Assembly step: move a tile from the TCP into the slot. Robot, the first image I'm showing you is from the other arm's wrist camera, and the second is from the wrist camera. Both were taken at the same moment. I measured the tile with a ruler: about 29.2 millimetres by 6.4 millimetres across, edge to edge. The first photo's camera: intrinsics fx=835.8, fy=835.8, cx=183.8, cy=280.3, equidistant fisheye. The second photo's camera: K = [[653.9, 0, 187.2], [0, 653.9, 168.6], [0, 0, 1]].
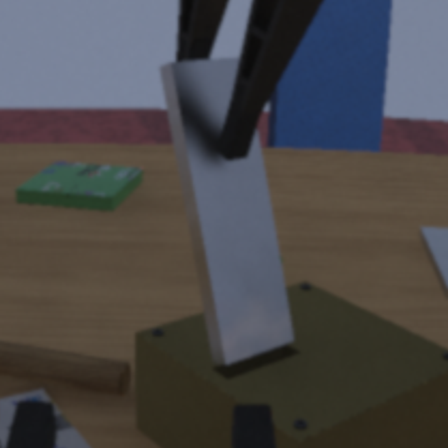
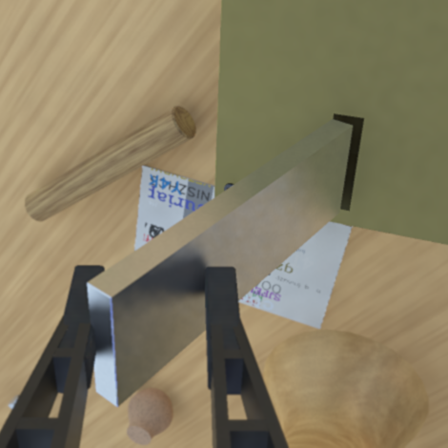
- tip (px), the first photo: x=254, y=352
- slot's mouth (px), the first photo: x=257, y=360
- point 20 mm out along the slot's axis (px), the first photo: x=260, y=304
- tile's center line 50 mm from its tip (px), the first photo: x=227, y=199
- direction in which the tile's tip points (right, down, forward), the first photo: [0.18, 0.98, 0.12]
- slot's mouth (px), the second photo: x=341, y=163
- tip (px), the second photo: x=336, y=166
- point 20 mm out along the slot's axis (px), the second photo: x=331, y=198
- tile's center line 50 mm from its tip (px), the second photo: x=236, y=244
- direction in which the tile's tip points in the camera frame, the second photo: [0.64, -0.38, 0.67]
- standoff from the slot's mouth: 2.4 mm
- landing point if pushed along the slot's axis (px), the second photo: x=337, y=163
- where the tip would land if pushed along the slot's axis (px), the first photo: x=254, y=358
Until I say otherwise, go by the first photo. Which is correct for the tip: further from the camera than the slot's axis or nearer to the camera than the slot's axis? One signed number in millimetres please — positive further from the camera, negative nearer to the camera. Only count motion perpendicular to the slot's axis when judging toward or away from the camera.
0.9
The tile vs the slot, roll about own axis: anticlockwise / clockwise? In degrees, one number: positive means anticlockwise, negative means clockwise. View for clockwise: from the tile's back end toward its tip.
0
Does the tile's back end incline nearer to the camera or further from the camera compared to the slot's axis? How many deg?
further, 15 degrees
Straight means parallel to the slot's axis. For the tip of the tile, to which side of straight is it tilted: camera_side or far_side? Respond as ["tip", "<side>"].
["tip", "camera_side"]
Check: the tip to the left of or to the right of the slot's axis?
left
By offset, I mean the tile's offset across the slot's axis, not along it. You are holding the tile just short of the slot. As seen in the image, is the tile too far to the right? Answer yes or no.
No
